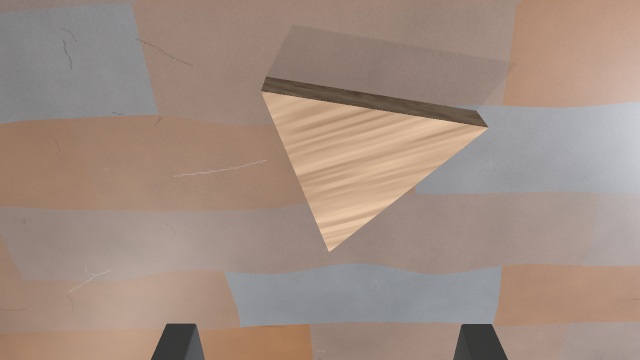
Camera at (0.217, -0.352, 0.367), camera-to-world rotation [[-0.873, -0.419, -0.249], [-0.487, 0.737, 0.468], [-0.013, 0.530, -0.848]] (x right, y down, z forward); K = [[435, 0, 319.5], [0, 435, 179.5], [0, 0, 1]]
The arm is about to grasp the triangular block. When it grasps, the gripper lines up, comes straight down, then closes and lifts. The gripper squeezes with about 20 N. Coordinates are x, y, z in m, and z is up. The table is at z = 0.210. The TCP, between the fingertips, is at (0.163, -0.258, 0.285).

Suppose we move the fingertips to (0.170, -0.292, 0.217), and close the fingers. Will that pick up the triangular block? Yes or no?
No

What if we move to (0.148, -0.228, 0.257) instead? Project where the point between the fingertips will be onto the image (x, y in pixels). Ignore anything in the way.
(324, 339)

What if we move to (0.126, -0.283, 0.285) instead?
(483, 337)
